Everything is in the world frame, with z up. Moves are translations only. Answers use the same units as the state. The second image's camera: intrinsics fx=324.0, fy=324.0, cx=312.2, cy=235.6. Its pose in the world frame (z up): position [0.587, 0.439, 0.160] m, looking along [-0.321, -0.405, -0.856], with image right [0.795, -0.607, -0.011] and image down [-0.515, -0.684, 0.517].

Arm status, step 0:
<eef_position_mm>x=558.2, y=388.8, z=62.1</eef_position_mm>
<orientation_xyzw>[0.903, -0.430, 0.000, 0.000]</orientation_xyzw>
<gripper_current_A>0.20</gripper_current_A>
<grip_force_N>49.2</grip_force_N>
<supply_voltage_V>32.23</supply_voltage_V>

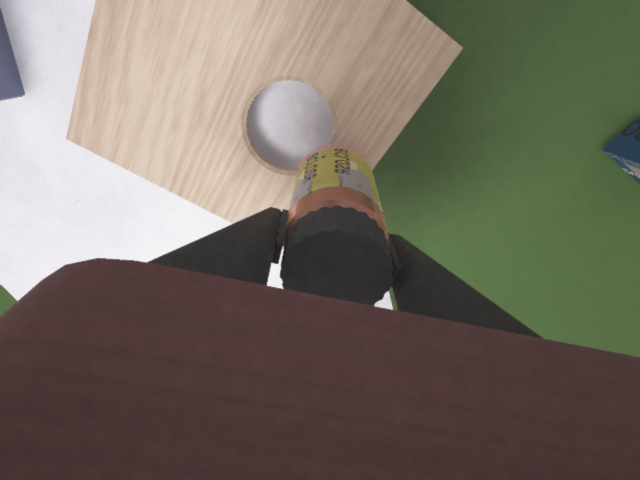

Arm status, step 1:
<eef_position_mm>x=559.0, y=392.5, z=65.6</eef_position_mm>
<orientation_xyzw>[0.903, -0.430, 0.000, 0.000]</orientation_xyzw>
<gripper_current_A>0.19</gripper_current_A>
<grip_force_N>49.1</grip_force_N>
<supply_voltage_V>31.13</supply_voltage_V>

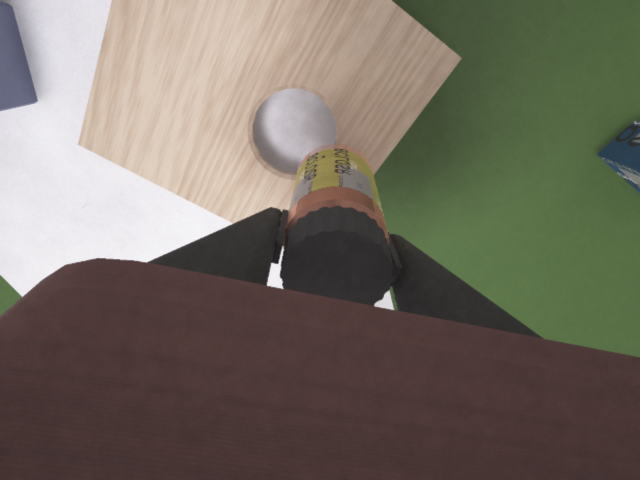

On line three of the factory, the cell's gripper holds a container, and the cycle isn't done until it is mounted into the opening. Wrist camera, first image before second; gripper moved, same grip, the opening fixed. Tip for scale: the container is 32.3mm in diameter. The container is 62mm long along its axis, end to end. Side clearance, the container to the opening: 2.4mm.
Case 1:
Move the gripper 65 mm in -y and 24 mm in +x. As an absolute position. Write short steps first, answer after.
Now at x=559.0, y=392.5, z=65.6
Move by x=24.0, y=-65.0, z=0.0
x: 559.0 + 24.0 = 583.0
y: 392.5 - 65.0 = 327.5
z: 65.6 + 0.0 = 65.6
So: x=583.0, y=327.5, z=65.6
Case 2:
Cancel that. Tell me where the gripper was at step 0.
x=558.2, y=388.8, z=62.1
